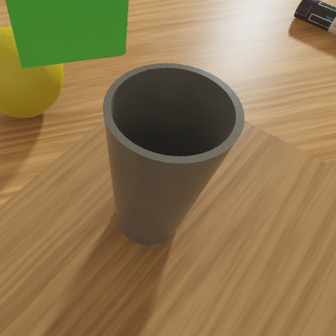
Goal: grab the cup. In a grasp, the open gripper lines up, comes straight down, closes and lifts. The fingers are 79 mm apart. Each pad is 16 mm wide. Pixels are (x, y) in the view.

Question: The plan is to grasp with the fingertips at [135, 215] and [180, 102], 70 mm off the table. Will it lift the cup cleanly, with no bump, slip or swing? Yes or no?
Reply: Yes
